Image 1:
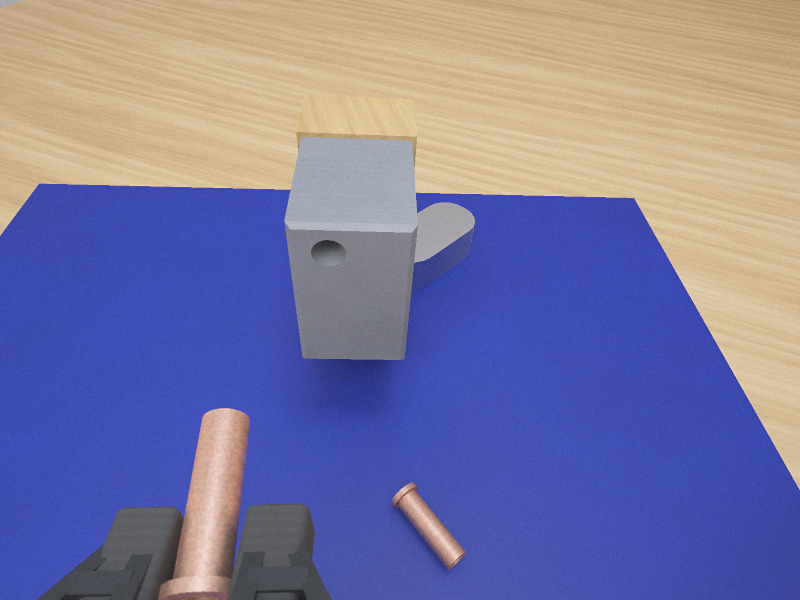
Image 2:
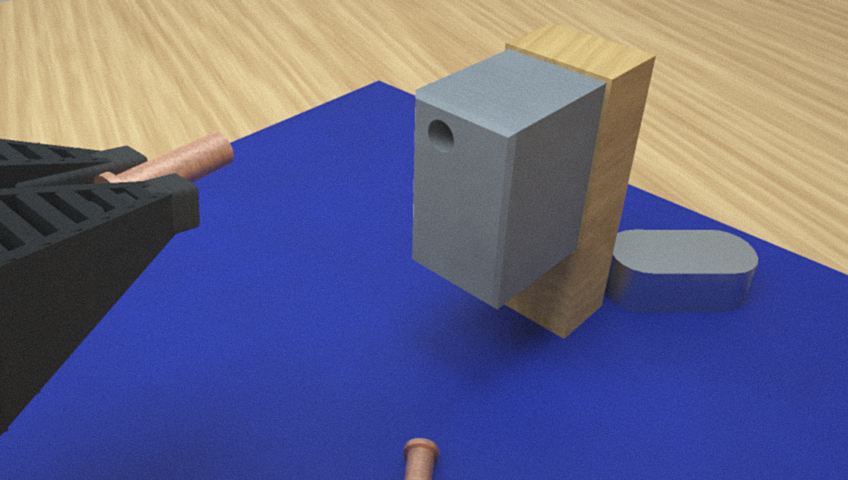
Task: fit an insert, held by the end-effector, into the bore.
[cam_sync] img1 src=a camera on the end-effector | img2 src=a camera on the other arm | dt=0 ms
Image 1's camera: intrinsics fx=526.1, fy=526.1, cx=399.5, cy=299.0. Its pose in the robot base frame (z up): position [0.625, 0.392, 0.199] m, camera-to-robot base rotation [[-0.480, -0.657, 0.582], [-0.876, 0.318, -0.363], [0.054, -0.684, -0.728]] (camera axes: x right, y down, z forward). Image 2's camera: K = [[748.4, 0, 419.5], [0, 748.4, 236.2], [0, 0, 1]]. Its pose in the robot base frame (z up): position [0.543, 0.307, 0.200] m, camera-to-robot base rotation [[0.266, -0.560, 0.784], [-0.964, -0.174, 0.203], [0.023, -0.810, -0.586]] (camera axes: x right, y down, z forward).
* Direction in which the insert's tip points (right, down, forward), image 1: [-0.09, -0.73, 0.68]

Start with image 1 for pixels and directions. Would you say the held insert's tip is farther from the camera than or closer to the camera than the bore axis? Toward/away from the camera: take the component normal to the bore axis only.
Closer

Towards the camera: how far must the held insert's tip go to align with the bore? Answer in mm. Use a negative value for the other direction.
-13
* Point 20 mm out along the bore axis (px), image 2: (392, 160)
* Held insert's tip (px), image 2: (222, 148)
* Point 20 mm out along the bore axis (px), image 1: (323, 303)
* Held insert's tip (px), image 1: (226, 420)
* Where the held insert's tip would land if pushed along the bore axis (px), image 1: (275, 207)

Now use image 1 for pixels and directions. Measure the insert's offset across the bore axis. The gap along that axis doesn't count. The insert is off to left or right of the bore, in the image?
Left

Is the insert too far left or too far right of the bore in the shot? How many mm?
Left, 16 mm
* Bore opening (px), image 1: (328, 253)
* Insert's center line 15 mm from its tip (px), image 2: (169, 172)
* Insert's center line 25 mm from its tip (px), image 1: (204, 566)
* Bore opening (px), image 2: (440, 136)
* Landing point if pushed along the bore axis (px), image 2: (408, 71)

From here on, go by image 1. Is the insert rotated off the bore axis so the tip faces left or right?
Left
